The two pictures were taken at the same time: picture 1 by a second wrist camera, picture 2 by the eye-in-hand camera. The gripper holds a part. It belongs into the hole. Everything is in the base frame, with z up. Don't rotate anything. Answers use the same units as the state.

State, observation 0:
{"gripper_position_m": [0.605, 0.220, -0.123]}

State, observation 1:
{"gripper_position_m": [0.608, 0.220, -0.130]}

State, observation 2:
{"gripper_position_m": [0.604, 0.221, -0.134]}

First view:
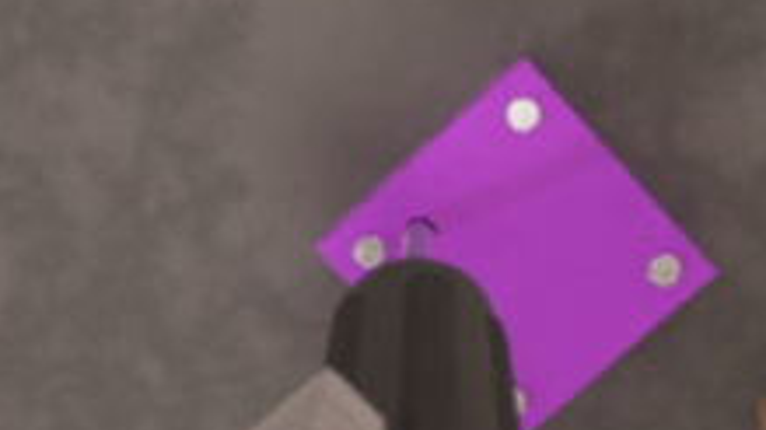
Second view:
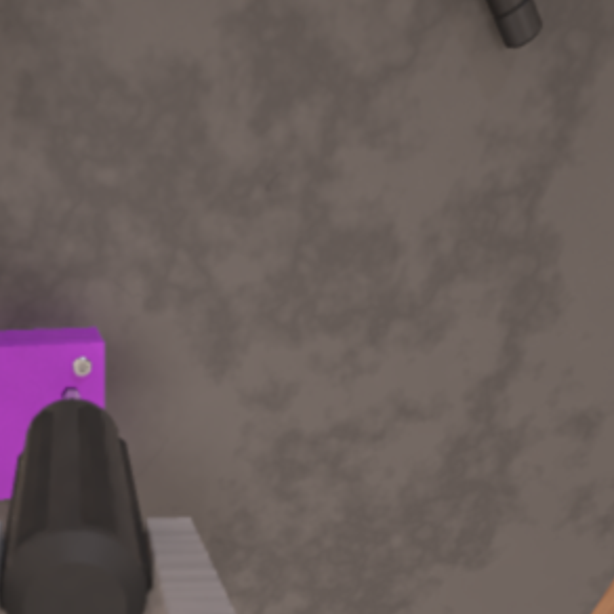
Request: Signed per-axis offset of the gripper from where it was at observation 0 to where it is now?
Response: [-0.001, 0.001, -0.011]

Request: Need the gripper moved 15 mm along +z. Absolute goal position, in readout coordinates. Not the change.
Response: [0.604, 0.221, -0.119]
